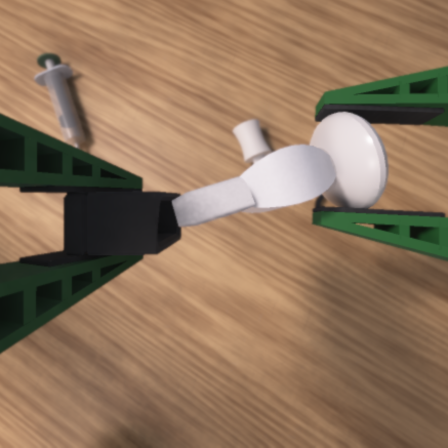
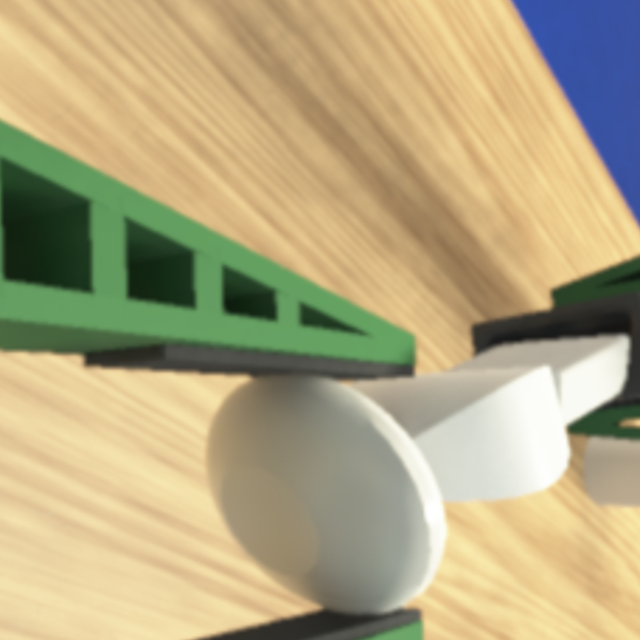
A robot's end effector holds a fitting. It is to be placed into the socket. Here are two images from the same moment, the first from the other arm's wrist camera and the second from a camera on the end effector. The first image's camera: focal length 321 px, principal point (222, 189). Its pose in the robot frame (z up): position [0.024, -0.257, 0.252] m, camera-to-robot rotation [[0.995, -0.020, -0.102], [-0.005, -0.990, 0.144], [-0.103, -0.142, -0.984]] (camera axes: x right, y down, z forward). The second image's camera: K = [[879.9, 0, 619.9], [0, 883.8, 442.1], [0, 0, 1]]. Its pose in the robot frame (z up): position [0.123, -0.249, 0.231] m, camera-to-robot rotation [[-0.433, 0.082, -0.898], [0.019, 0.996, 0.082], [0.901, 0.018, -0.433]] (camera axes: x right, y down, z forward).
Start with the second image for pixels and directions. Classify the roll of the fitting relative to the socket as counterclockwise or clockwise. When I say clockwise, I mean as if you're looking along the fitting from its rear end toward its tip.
clockwise
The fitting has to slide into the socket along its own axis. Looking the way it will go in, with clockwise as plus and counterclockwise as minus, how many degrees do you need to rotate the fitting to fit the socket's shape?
-4°
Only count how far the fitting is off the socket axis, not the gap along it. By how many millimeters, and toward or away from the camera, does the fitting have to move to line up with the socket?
6 mm away from the camera.
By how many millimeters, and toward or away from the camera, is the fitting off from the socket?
6 mm toward the camera.
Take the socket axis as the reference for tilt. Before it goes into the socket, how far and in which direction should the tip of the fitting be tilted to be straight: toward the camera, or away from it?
7° away from the camera
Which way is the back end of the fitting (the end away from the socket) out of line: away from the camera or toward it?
Away from the camera
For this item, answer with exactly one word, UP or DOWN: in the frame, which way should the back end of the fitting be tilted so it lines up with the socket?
UP
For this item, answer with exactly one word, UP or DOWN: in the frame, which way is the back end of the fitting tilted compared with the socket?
DOWN
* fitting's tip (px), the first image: (177, 214)
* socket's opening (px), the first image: (170, 219)
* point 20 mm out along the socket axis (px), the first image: (238, 218)
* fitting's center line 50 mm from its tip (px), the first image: (343, 163)
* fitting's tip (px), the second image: (578, 361)
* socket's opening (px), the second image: (555, 356)
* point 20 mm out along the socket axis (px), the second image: (480, 356)
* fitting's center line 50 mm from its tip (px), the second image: (315, 497)
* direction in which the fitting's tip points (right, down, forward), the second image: [0.55, -0.37, 0.75]
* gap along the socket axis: 3 mm
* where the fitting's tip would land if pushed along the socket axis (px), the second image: (588, 361)
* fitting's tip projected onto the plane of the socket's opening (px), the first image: (165, 215)
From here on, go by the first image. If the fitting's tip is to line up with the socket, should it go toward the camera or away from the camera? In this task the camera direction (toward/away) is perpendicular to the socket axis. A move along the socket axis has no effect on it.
away
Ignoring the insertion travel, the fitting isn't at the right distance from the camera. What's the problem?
It's too close to the camera.
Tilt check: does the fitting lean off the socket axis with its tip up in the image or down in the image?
down
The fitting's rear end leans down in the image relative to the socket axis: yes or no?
no
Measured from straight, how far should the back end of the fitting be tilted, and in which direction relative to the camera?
9°, toward the camera
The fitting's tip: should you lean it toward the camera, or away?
away
